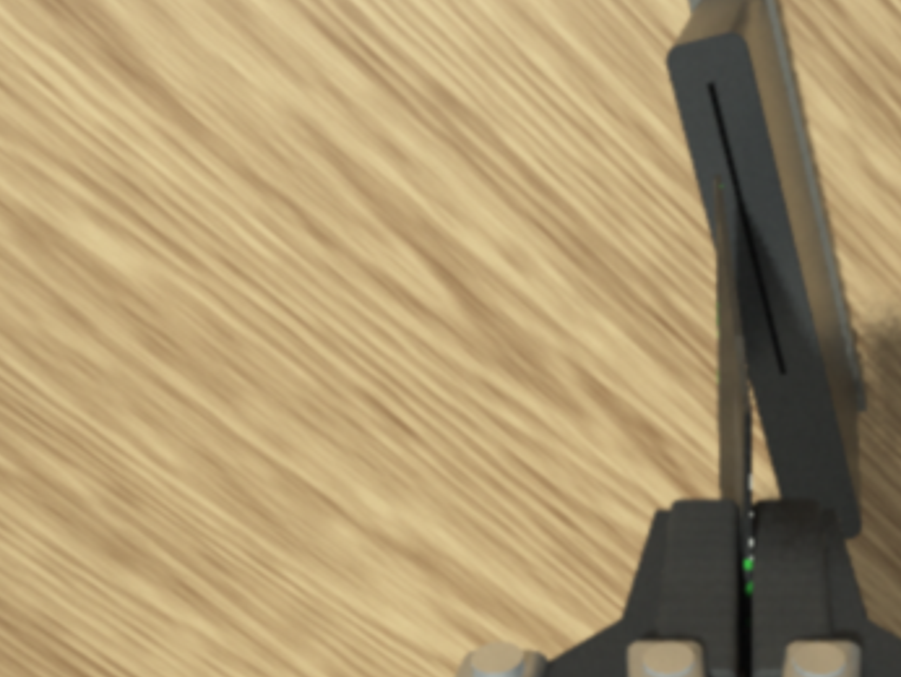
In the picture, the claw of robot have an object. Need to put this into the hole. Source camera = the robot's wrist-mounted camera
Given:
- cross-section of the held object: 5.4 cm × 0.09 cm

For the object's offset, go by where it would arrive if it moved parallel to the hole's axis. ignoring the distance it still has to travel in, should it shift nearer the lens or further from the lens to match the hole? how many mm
nearer the lens, 11 mm
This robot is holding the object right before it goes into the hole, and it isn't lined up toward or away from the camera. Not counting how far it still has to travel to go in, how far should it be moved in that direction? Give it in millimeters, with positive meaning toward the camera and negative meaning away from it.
+11 mm
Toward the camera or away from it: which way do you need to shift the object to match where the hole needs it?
Toward
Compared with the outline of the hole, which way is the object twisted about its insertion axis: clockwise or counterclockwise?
It's twisted clockwise.
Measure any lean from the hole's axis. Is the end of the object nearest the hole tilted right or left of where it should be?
left
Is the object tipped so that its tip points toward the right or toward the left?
Its tip points toward the left.
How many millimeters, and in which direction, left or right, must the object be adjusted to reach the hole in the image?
2 mm, right
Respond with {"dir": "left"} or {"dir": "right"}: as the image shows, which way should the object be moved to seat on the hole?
{"dir": "right"}
